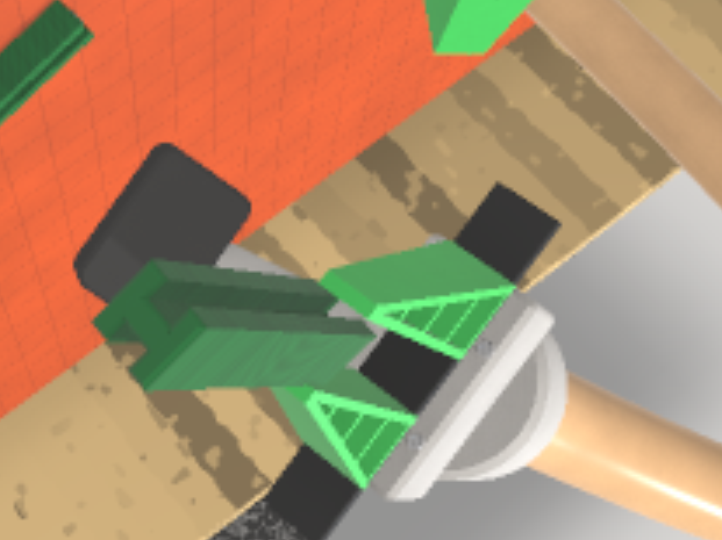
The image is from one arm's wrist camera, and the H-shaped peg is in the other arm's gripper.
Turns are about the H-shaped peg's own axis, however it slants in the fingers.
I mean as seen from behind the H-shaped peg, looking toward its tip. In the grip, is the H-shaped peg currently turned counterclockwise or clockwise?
Counterclockwise
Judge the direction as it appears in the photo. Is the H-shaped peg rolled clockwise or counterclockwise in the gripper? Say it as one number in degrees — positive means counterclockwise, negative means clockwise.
-12.0
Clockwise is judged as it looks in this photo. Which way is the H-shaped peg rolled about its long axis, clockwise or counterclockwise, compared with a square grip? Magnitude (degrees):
Clockwise, 12.0 deg
